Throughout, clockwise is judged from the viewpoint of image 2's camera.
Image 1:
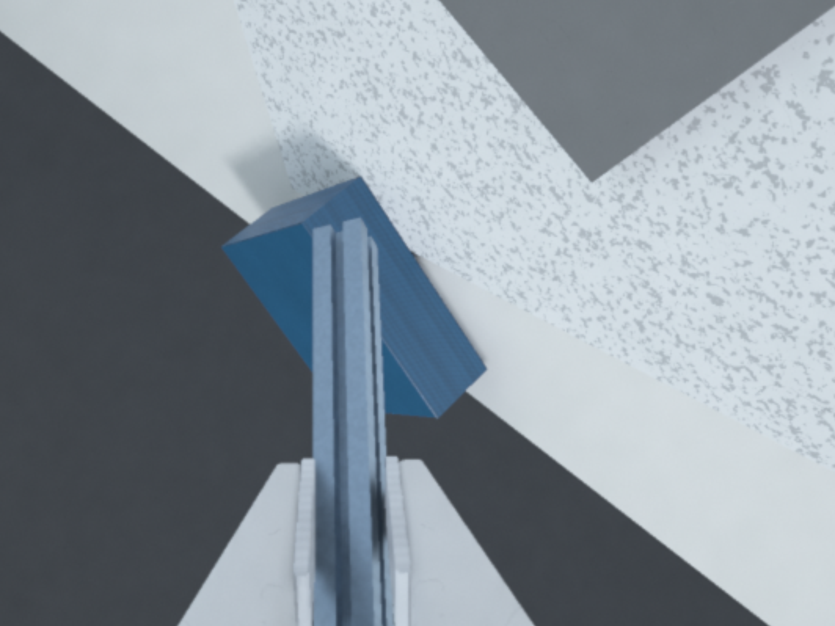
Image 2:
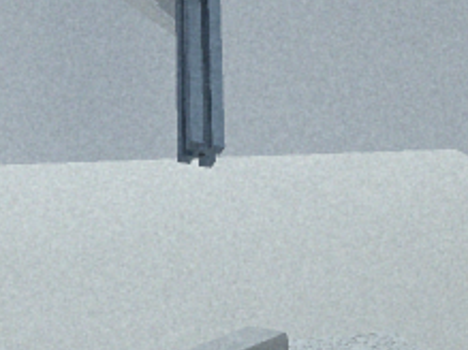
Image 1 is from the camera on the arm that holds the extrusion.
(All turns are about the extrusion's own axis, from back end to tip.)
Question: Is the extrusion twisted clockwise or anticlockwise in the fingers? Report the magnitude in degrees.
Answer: 19° clockwise
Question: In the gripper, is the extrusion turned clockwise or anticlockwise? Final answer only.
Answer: Clockwise
